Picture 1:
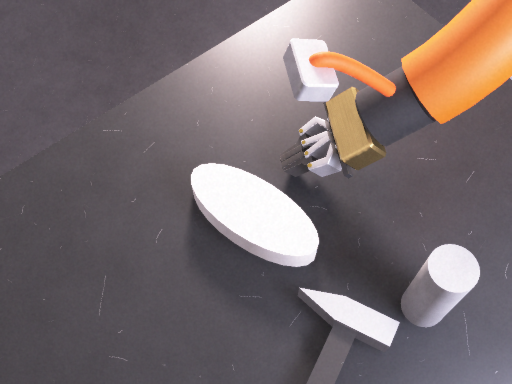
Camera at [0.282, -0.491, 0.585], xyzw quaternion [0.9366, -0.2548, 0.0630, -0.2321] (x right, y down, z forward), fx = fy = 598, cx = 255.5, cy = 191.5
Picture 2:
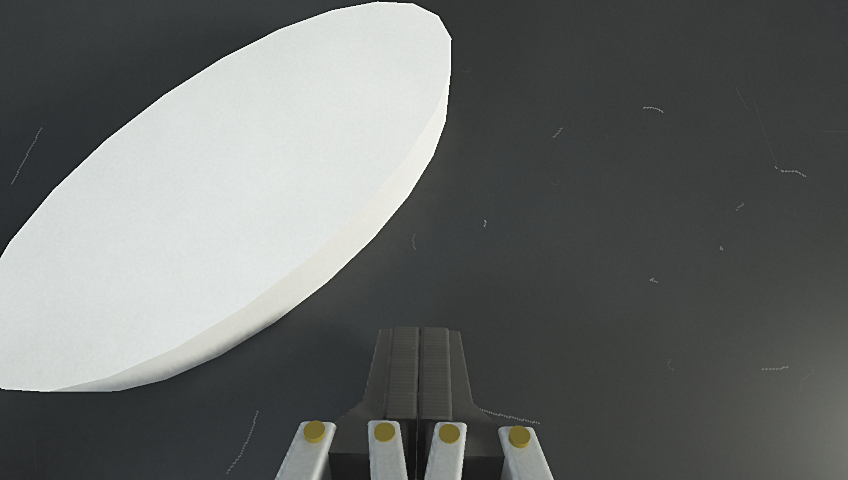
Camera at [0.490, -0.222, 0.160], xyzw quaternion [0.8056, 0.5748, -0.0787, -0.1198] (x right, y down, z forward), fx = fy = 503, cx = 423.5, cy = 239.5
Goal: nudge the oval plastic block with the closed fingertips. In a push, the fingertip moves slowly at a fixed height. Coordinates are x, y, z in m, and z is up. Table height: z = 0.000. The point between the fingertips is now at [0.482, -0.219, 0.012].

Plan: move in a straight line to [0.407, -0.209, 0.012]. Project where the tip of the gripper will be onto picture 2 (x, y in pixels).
[372, 125]

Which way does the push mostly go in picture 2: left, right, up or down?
up

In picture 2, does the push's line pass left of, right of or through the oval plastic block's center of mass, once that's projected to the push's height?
Right of it

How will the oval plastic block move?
It slides, and turns counterclockwise by about 25° (seen from above).
